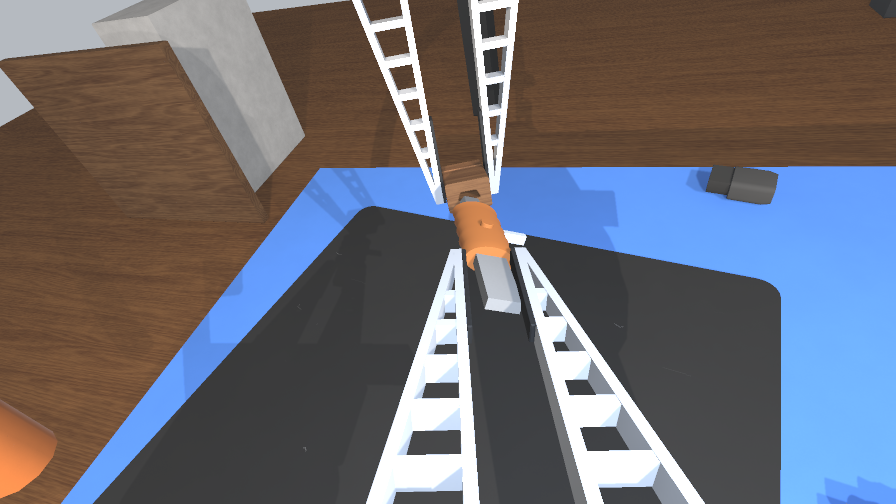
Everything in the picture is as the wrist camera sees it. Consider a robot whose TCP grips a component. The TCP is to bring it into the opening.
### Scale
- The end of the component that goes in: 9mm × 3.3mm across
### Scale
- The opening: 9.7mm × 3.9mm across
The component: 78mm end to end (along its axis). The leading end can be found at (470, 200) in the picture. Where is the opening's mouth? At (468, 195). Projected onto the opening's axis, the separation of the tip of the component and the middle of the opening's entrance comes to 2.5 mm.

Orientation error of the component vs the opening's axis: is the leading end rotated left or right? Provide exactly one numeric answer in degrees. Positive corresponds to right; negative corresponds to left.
1
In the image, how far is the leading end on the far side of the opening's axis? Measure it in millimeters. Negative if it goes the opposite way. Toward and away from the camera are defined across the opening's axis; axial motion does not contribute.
1
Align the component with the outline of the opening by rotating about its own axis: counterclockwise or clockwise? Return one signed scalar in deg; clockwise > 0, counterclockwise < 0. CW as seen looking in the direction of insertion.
-24
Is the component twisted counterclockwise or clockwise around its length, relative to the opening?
clockwise
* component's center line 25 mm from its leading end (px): (478, 225)
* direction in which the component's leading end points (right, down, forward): [-0.08, -0.49, 0.87]
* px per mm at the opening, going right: 2.3
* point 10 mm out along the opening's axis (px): (472, 204)
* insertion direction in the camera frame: [-0.09, -0.49, 0.87]
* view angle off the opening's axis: 23°
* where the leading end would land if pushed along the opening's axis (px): (469, 198)
